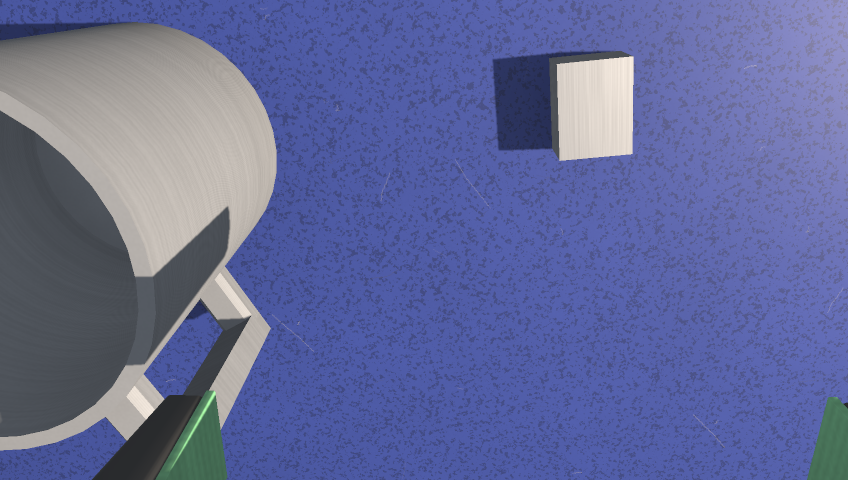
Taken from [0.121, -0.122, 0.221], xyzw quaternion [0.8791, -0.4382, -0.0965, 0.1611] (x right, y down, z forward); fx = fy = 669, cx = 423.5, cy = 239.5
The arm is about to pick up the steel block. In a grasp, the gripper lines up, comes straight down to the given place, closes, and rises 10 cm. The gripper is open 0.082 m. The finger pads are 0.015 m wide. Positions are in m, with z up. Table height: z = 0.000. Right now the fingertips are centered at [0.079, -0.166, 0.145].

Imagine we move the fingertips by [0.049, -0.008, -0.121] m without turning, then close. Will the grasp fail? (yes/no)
yes
